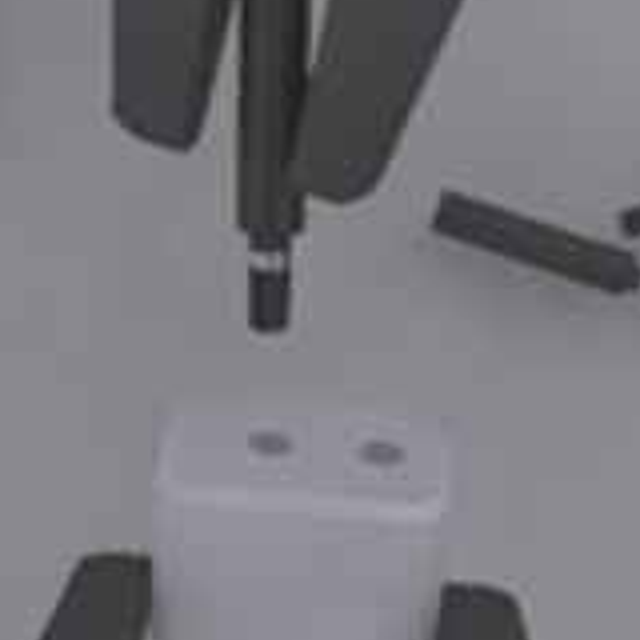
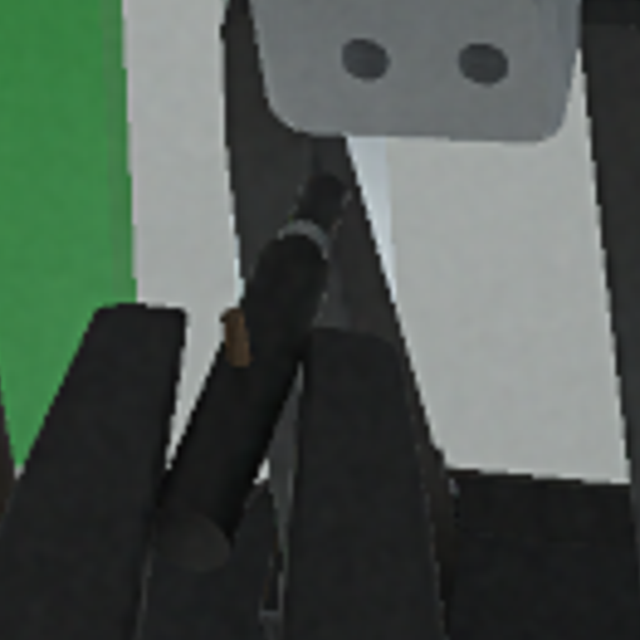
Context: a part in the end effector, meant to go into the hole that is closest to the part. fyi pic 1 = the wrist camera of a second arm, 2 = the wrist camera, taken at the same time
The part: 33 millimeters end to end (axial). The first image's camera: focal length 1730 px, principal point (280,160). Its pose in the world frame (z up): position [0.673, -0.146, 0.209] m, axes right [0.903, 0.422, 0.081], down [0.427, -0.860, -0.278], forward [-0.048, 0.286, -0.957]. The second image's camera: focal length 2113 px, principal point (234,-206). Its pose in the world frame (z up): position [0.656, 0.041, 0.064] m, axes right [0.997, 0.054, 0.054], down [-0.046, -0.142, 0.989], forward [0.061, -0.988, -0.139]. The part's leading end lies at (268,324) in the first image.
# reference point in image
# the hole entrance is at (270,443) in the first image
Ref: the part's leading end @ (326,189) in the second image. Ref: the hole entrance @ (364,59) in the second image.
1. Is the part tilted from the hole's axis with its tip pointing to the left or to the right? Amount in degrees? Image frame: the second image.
3 deg right
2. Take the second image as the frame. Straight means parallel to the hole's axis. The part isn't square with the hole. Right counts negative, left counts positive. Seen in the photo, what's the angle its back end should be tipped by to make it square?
-3°
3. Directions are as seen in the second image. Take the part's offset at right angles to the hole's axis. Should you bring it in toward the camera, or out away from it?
In toward the camera
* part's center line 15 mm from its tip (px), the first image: (272,149)
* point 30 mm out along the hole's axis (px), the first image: (294,108)
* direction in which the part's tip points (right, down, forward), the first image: [-0.02, 0.94, 0.34]
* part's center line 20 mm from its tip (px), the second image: (248,384)
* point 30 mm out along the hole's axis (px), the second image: (274,333)
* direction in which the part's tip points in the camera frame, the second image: [0.29, -0.50, 0.82]
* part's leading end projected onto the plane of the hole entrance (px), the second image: (359,86)
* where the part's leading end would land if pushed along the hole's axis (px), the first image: (259,458)
